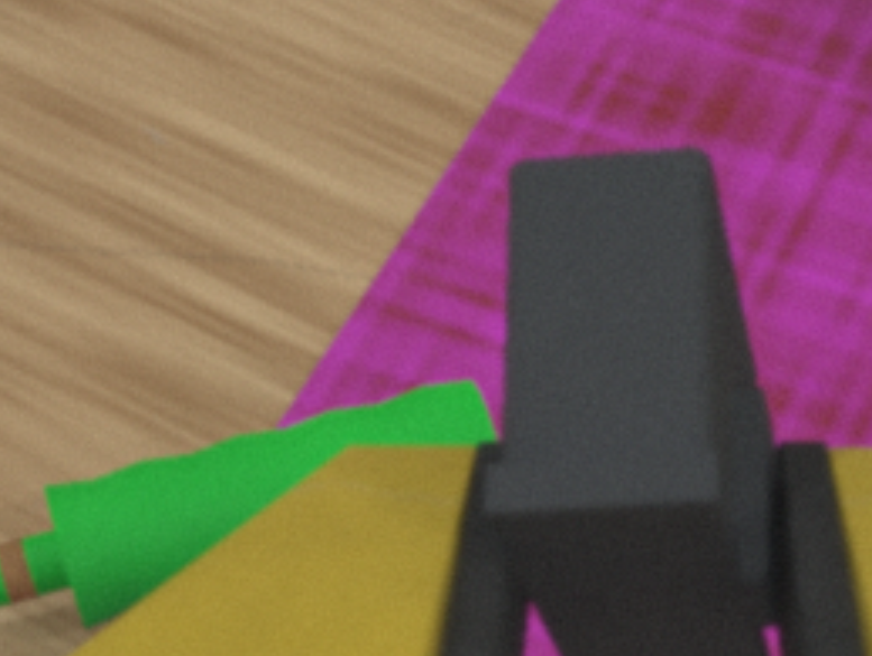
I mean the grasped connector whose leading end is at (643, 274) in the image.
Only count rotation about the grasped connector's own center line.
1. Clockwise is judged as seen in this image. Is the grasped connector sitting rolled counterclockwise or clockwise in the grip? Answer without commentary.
Counterclockwise

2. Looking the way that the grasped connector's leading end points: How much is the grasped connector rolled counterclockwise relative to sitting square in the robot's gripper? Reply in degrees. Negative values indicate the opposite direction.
8

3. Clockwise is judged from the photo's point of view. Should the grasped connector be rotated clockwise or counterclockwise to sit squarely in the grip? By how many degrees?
8° clockwise
